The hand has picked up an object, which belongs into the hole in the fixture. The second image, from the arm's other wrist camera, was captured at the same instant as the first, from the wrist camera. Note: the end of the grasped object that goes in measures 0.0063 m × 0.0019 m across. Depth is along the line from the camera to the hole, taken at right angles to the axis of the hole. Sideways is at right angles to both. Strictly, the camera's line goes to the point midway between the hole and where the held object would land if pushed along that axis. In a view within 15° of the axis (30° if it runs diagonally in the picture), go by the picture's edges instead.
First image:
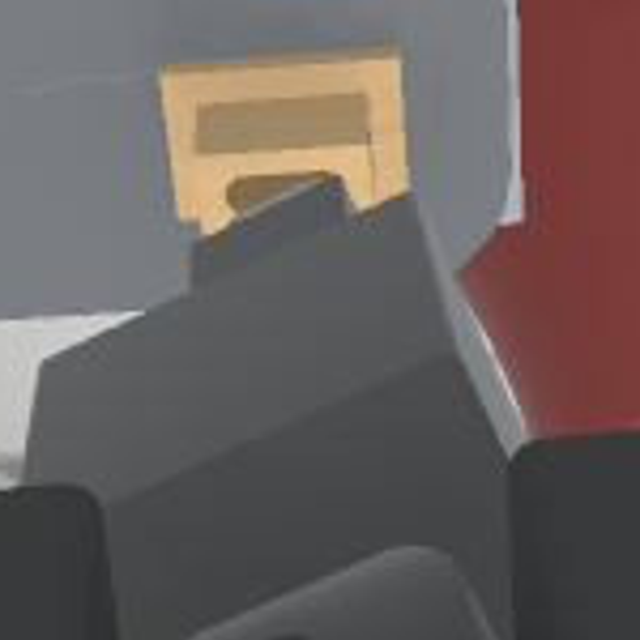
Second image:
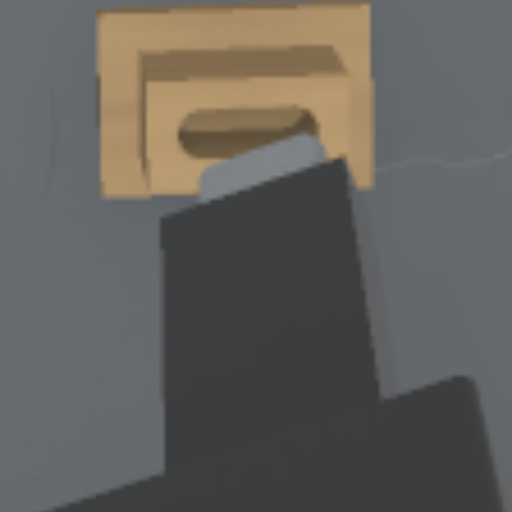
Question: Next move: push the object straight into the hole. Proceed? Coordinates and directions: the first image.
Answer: No. Swing the object's tail end 2° left and 13° to the far side, pivoting on its leading end. Turn it 20° clockwise, as seen from its tail end. Shift the object 1 mm to the far side. Then guide it straight in.
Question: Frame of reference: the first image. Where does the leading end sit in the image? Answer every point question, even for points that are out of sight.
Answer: (278, 212)
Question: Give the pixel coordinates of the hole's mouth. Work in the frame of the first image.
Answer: (284, 193)
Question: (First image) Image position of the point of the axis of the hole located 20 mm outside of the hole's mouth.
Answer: (279, 391)
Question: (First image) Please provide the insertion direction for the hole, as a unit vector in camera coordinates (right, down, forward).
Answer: [0.02, -0.65, 0.76]
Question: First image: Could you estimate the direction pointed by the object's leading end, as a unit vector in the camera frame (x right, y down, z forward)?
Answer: [-0.03, -0.46, 0.89]
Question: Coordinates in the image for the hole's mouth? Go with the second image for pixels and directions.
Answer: (248, 133)
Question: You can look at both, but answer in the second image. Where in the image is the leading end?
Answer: (261, 165)
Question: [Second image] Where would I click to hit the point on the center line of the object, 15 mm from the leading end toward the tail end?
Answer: (277, 341)
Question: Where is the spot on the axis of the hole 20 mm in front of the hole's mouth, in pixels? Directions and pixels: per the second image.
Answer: (298, 262)
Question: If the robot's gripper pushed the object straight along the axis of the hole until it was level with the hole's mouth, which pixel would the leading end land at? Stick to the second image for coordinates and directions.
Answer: (254, 146)
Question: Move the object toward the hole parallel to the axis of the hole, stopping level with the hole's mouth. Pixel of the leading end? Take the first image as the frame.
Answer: (278, 183)
